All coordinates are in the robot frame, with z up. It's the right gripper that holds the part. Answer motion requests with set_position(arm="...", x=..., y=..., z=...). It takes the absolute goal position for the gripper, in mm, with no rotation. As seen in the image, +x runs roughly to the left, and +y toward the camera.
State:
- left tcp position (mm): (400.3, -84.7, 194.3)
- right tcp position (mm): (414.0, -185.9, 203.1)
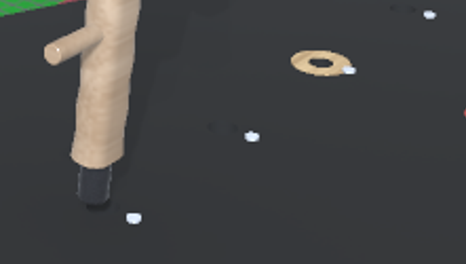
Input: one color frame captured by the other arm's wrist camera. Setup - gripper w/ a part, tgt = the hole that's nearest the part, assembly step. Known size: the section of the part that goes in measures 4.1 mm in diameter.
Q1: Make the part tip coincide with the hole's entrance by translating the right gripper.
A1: set_position(arm="right", x=412.7, y=-188.7, z=200.0)
